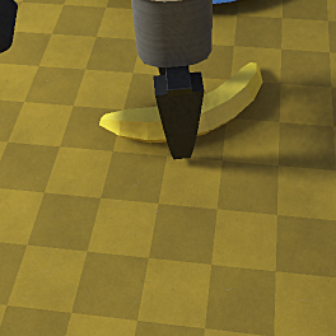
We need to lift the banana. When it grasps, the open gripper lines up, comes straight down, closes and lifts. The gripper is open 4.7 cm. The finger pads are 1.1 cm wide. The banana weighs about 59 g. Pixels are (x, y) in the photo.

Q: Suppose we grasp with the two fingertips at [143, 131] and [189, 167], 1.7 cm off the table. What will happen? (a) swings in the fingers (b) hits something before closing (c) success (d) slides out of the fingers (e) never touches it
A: b
